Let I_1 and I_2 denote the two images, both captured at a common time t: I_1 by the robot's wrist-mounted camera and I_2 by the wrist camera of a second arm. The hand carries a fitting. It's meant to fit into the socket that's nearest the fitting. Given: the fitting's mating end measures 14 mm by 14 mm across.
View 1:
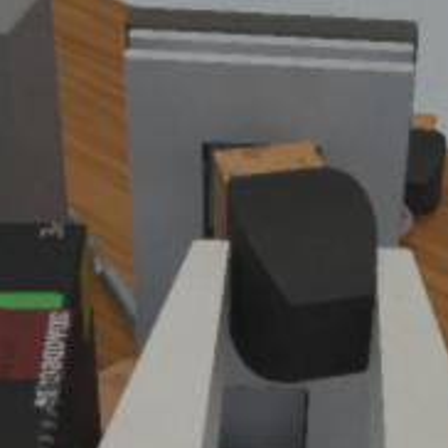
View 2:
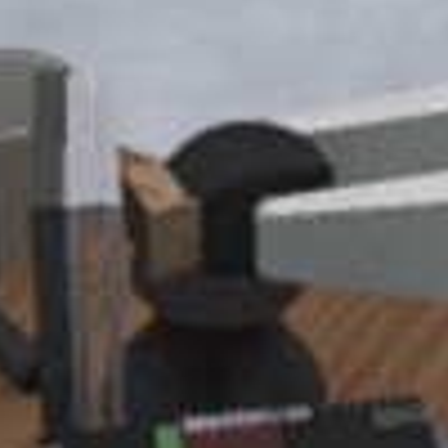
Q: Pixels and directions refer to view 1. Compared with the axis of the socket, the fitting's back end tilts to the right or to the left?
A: right

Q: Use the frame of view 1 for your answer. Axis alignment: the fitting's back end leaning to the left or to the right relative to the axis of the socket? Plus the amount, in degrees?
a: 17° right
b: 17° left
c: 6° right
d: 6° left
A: a

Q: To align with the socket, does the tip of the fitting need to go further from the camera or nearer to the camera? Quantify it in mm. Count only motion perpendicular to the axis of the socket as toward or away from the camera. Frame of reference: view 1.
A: 3.3 mm further

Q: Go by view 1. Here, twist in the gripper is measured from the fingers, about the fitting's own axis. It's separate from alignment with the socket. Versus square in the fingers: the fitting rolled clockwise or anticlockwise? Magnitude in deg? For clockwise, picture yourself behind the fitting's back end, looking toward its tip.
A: 0°

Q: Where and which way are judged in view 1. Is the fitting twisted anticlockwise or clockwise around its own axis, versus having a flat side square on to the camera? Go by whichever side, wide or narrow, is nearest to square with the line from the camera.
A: clockwise

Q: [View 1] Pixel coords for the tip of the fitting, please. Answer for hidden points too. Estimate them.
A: [260, 186]

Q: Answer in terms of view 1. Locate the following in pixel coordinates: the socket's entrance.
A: [260, 194]

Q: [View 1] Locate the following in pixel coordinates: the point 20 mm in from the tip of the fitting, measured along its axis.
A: [297, 268]

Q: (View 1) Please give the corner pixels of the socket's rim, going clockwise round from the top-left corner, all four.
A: [207, 146], [316, 151], [312, 241], [207, 236]

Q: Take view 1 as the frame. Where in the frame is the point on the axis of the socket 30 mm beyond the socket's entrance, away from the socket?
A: [249, 323]

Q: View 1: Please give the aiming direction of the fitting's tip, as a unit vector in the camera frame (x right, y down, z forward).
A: [-0.29, -0.62, 0.73]

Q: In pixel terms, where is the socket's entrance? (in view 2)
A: [118, 239]

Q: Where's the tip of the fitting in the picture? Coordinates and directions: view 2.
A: [135, 223]

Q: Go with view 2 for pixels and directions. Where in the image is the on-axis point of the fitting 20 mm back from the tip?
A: [243, 198]

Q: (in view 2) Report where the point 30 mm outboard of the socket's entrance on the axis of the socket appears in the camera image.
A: [290, 230]

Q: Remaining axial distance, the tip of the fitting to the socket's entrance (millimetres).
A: 3.0 mm

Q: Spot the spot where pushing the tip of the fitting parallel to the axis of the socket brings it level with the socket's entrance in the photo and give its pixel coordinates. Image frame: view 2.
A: [118, 223]

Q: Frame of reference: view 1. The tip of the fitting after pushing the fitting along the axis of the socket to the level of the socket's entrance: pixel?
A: [261, 175]

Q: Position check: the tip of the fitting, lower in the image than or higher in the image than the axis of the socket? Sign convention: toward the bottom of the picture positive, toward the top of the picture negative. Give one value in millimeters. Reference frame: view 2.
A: -2.7

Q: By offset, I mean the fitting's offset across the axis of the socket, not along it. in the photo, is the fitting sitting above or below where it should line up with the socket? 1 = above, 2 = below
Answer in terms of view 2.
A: 1
